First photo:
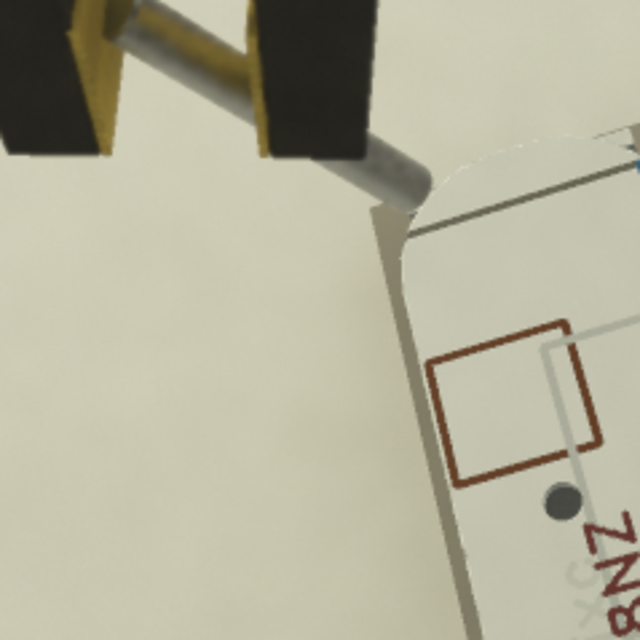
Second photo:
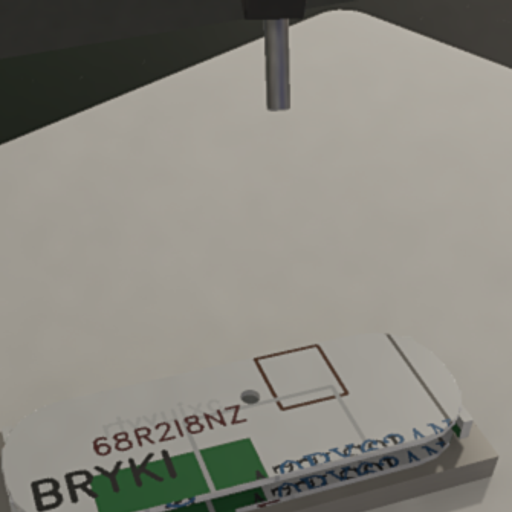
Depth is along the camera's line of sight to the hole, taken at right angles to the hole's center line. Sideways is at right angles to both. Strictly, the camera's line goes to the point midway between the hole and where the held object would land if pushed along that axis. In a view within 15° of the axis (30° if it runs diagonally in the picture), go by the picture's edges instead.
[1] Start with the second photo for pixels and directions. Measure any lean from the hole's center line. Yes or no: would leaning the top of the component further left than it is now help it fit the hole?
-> no
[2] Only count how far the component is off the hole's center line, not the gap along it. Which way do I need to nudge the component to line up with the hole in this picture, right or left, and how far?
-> Left, 3.0 mm
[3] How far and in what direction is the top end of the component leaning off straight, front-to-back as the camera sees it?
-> 24° away from the camera
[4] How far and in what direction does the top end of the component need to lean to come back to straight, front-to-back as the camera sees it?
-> 24° toward the camera
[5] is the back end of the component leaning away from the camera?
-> yes
